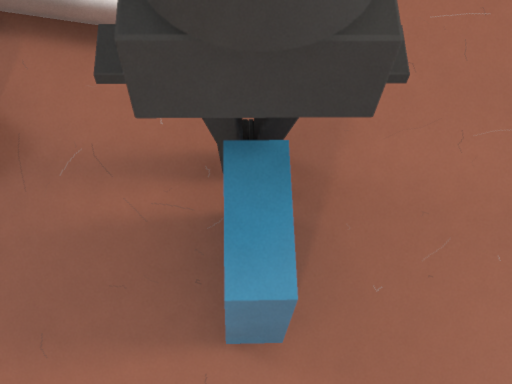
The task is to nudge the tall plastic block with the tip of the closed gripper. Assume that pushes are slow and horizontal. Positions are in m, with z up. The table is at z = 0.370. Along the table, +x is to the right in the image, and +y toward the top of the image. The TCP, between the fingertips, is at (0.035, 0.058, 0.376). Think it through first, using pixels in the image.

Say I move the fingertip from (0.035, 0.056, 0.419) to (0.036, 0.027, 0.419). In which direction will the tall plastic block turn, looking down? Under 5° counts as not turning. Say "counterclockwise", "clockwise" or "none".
Center of mass: (255, 249)
Path: (250, 111) to (252, 179)
Looking along the push, its line passes 0.001 m right of the center of mass.
That leaves almost no lever to turn it.
Answer: none
